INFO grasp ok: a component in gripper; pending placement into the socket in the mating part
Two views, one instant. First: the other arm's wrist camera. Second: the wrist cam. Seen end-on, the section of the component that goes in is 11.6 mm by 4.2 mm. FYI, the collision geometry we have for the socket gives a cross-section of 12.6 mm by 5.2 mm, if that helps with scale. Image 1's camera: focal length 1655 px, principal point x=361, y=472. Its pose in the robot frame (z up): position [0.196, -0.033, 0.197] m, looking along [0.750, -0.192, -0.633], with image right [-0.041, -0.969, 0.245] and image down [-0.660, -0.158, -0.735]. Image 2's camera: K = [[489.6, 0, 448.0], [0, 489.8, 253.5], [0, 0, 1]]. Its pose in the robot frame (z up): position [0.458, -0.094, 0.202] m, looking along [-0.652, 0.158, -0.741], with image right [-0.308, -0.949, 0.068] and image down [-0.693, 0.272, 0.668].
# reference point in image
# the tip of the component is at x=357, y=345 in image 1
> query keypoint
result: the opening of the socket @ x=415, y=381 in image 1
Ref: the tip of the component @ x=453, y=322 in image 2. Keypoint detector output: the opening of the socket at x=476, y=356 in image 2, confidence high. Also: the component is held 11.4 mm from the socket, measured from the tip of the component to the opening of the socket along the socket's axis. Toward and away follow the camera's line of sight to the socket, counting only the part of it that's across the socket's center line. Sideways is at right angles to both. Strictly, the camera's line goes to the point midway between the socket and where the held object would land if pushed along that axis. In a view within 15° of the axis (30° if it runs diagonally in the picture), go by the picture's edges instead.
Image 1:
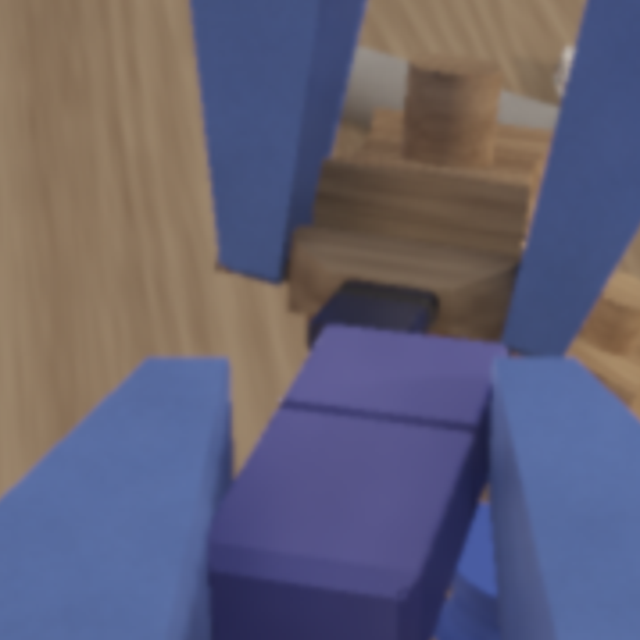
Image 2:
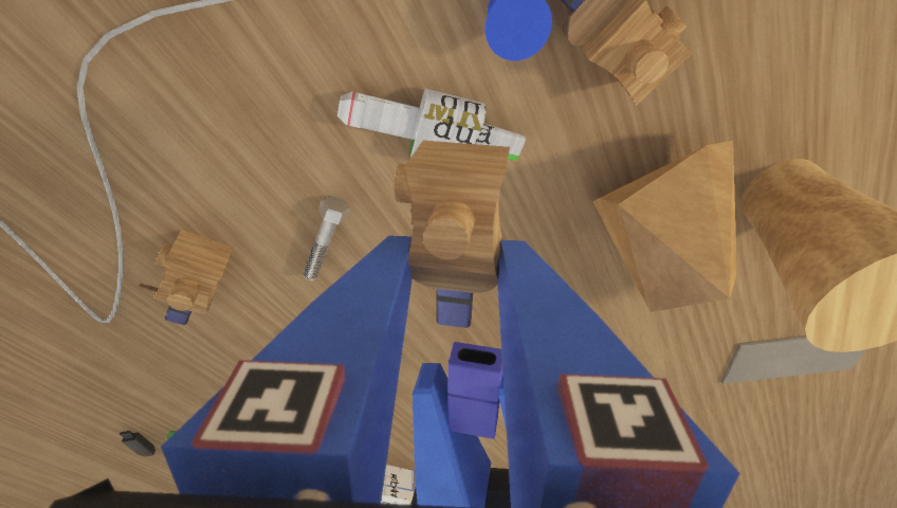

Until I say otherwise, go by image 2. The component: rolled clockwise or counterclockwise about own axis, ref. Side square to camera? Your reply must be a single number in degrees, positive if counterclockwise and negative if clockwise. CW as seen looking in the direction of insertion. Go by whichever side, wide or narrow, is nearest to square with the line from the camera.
-8
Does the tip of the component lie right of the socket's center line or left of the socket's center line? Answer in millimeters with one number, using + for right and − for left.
-8
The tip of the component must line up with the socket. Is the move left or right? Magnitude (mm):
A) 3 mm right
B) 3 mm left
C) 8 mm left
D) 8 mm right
D
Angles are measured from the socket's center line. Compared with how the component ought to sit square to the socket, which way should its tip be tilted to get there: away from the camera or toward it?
Away from the camera
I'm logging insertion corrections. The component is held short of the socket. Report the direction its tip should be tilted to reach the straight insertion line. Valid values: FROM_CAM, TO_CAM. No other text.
FROM_CAM
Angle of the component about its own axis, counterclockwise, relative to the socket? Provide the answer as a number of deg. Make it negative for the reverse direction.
2
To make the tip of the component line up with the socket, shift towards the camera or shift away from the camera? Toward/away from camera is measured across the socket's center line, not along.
Towards
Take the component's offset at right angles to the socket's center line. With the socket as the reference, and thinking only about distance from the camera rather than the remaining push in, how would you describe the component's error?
Further from the camera than the target
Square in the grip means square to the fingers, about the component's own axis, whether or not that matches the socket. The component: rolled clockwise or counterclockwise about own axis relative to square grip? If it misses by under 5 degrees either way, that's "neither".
Clockwise
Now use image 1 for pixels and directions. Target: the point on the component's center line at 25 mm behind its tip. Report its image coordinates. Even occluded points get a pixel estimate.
x=409, y=274
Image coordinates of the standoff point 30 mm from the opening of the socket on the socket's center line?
x=473, y=255
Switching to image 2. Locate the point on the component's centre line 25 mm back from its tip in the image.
x=456, y=257
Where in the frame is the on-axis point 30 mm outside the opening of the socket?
x=480, y=289
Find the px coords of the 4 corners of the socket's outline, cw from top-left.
x=460, y=347, x=496, y=353, x=494, y=365, x=457, y=359
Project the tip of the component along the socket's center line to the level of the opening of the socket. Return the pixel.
x=453, y=345
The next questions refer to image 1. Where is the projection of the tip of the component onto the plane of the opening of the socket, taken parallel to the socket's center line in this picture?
x=329, y=396
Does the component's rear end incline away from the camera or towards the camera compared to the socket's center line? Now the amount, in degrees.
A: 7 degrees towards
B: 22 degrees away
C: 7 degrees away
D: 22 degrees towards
C
